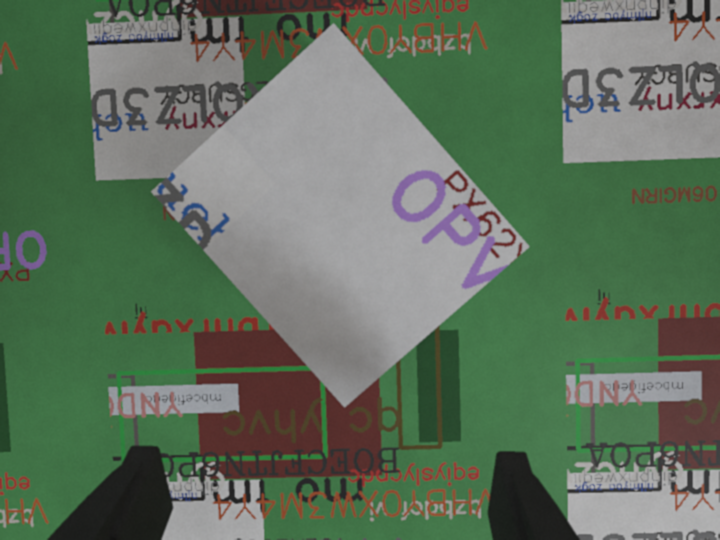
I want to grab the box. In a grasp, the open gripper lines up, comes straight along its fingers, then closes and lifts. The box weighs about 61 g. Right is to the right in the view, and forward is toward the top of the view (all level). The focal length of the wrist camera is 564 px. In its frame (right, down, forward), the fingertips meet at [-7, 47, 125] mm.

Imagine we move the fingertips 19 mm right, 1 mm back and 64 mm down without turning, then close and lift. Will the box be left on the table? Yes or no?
Yes

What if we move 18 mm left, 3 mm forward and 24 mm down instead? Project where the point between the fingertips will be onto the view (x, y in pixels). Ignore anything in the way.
[269, 429]

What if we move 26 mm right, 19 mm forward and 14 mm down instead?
[439, 381]

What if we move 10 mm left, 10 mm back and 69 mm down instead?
[314, 423]

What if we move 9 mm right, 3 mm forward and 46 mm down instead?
[369, 403]

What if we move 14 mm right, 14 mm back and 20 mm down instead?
[387, 501]

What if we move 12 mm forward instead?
[327, 428]
